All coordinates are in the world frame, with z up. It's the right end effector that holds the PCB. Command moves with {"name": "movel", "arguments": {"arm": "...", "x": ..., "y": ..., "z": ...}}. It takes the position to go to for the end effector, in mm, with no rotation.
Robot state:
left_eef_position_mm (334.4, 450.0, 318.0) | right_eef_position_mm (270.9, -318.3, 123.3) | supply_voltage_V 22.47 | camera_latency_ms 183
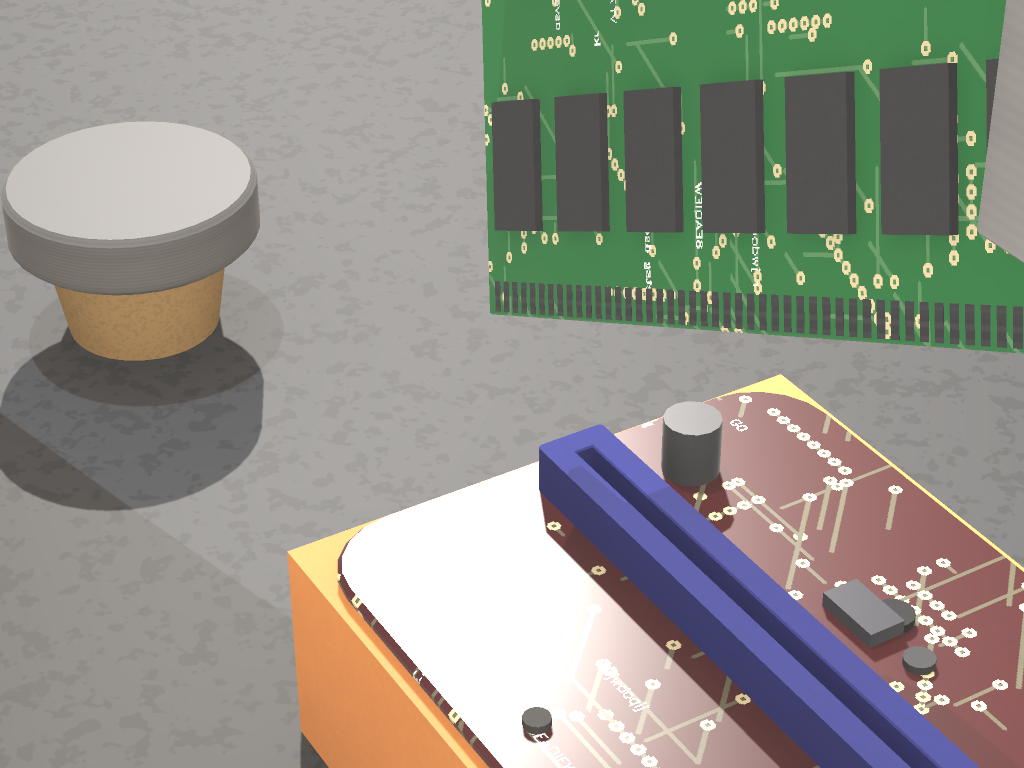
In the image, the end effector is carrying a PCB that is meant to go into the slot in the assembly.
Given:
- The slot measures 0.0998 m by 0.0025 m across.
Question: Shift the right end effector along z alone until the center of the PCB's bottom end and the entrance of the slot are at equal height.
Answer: {"name": "movel", "arguments": {"arm": "right", "x": 270.9, "y": -318.3, "z": 72.4}}

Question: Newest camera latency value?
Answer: 183 ms

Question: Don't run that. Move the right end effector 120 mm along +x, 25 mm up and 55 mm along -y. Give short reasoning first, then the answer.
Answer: Now at (270.9, -318.3, 123.3)
Move by (120.0, -55.0, 25.0)
x: 270.9 + 120.0 = 390.9
y: -318.3 - 55.0 = -373.3
z: 123.3 + 25.0 = 148.3
Answer: {"name": "movel", "arguments": {"arm": "right", "x": 390.9, "y": -373.3, "z": 148.3}}
